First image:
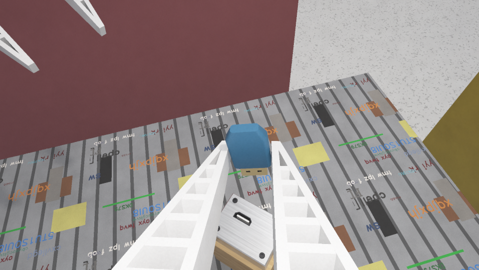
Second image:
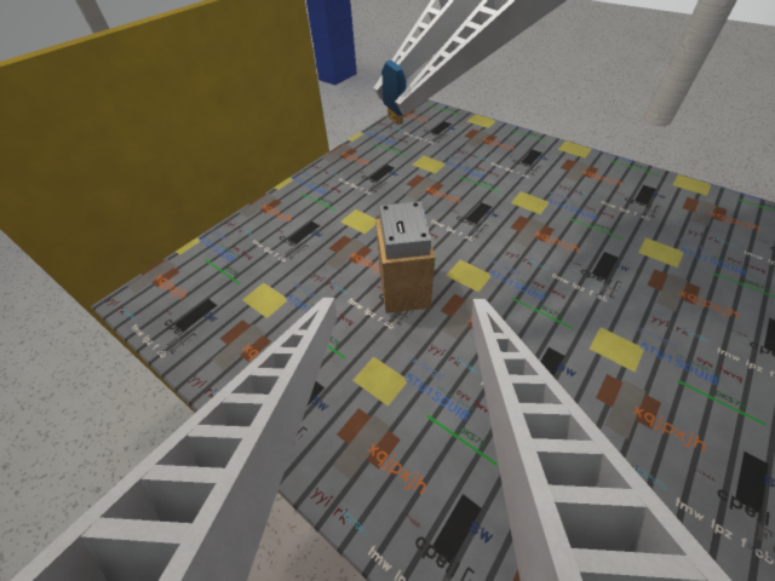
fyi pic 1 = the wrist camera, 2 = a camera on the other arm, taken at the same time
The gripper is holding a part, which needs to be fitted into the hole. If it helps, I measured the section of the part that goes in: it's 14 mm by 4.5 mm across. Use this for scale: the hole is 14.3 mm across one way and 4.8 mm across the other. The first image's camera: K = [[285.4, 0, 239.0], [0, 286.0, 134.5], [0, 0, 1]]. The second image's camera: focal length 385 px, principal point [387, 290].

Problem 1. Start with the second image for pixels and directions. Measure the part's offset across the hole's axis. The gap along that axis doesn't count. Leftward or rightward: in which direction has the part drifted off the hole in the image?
Leftward
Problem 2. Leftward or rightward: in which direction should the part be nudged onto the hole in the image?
Rightward
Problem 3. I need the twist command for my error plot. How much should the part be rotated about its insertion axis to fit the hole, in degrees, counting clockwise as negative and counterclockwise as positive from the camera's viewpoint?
-28°
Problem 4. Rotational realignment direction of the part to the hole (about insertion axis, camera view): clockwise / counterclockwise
clockwise
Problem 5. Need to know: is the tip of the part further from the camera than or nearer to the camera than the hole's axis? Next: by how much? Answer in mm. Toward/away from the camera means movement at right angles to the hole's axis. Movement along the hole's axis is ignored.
12 mm further
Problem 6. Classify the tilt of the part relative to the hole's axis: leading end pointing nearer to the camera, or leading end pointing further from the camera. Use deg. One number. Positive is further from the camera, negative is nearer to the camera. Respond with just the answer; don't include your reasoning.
+8
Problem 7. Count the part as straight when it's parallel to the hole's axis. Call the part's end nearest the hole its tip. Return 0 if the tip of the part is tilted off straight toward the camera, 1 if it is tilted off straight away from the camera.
1
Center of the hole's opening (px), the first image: [242, 218]
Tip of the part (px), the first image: [255, 172]
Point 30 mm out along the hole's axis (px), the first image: [240, 203]
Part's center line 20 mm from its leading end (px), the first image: [249, 150]
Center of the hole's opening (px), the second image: [400, 227]
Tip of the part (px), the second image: [394, 119]
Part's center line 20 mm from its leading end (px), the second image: [394, 91]
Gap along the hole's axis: 87 mm
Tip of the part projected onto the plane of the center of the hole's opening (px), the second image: [396, 218]
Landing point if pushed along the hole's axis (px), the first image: [257, 224]
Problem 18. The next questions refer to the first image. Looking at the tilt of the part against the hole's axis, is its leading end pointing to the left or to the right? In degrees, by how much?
6° right
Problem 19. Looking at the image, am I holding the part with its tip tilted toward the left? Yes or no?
No
